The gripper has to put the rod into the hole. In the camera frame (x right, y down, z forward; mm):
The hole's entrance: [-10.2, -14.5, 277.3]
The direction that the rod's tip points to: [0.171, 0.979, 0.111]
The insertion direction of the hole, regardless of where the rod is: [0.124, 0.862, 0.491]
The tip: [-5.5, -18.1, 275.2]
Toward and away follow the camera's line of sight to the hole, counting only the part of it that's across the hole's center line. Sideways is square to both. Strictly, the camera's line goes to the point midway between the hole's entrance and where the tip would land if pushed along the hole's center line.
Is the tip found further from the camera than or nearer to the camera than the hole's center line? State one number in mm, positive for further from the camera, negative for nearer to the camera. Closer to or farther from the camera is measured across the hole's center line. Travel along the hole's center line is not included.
-0.5
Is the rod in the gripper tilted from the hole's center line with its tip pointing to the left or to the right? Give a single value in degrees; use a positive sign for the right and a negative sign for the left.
1.2
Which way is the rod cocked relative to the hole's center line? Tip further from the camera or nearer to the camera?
Nearer
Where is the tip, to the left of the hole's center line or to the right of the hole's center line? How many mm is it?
Right, 5.2 mm
